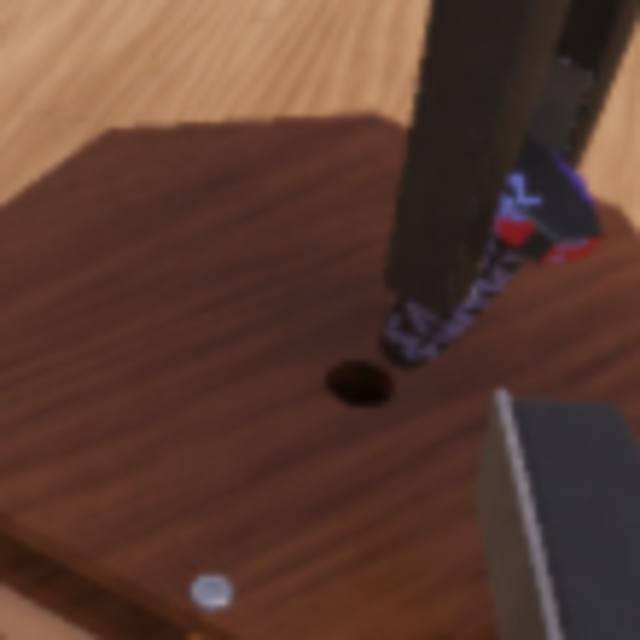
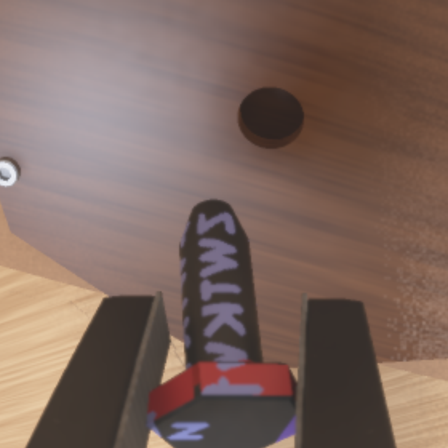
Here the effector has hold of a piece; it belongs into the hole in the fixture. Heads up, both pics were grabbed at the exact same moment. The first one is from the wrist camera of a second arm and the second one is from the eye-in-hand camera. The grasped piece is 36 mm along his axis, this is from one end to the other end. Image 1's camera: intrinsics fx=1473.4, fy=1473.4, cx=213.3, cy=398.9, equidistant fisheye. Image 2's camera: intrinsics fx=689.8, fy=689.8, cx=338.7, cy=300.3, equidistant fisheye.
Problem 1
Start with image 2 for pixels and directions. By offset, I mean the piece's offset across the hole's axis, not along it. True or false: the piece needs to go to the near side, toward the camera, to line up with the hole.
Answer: True

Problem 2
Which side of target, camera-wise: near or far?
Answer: Far.

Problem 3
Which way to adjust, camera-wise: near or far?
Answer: Near.

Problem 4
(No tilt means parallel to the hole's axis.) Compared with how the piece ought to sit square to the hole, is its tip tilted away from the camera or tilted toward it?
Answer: Toward it

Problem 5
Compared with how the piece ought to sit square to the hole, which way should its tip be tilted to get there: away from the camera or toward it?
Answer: Away from the camera

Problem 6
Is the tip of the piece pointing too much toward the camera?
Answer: Yes

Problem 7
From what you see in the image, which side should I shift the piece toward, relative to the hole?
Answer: The right

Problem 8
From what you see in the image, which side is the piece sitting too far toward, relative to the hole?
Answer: The left

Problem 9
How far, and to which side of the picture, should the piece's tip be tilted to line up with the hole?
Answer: 15° to the right

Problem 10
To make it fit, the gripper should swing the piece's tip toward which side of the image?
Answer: Right
